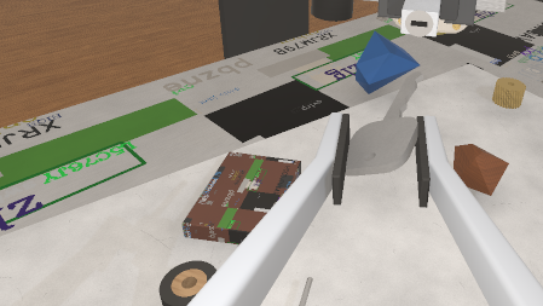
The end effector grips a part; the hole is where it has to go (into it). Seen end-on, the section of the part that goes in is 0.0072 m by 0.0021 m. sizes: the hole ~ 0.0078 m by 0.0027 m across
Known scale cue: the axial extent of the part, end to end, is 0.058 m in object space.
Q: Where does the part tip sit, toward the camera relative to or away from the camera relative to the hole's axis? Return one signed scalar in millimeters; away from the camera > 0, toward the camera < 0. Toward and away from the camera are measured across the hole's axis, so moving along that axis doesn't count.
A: 5
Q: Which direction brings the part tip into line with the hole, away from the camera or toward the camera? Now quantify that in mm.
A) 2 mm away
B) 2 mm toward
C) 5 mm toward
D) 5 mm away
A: C
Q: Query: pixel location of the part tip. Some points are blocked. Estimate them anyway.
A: (417, 73)
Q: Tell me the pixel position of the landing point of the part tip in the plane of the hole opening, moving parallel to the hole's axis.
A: (424, 35)
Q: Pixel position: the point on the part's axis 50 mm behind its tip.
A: (375, 154)
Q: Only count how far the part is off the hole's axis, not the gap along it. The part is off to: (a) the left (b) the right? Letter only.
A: b
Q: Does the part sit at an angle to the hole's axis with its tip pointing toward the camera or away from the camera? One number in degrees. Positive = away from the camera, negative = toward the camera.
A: -5
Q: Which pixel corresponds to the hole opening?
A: (419, 23)
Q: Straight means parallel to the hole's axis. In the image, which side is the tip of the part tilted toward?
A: Right
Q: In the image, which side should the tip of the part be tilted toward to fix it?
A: Left
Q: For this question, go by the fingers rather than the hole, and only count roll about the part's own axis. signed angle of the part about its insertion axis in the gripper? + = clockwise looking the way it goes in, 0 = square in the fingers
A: -26°
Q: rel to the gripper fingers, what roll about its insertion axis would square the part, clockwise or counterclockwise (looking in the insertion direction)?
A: clockwise
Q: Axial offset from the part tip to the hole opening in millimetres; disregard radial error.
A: 36 mm
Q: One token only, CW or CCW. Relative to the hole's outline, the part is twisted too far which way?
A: CCW
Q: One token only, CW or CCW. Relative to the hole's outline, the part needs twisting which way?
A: CW
